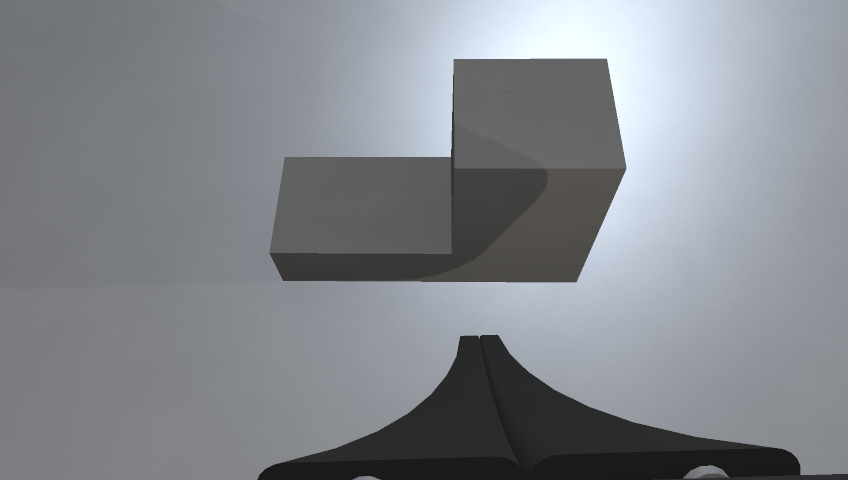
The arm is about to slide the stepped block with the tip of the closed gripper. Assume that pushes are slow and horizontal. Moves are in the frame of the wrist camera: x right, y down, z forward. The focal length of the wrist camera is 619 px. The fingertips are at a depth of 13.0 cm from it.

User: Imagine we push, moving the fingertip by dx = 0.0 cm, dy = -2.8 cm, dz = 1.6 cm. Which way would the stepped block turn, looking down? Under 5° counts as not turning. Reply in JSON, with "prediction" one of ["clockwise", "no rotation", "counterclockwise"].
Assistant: {"prediction": "no rotation"}
